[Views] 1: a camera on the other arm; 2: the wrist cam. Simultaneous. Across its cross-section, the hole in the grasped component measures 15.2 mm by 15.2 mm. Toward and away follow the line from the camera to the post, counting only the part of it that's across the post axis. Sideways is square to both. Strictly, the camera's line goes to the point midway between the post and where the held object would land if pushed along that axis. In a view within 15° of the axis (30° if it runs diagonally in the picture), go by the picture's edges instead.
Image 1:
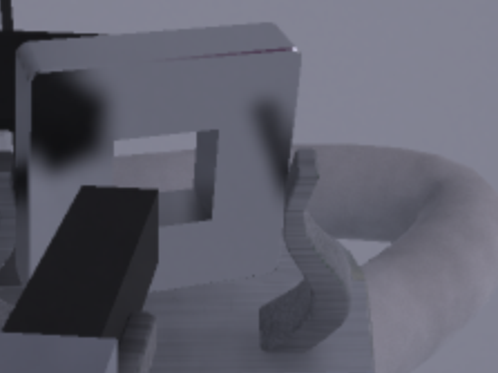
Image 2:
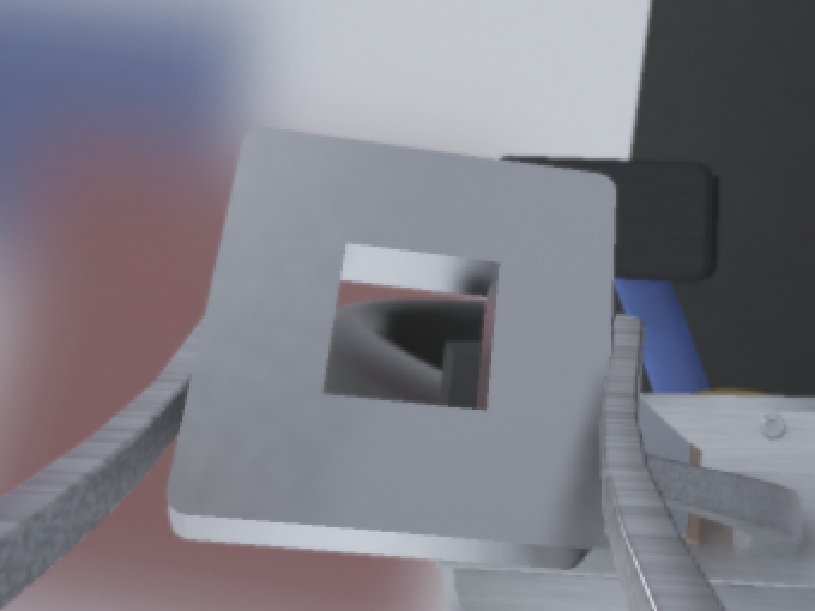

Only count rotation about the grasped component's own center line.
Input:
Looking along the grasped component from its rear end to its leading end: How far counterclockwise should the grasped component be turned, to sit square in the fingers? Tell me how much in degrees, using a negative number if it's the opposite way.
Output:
-2.1
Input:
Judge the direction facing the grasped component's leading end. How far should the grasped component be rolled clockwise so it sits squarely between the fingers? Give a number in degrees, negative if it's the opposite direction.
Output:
-2.1
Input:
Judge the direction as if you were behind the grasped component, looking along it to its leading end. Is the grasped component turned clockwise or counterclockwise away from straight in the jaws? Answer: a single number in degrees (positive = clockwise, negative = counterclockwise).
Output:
-2.1
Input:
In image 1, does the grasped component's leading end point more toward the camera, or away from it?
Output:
toward
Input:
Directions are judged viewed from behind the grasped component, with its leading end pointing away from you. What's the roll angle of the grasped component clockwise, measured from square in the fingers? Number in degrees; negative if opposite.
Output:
-2.1
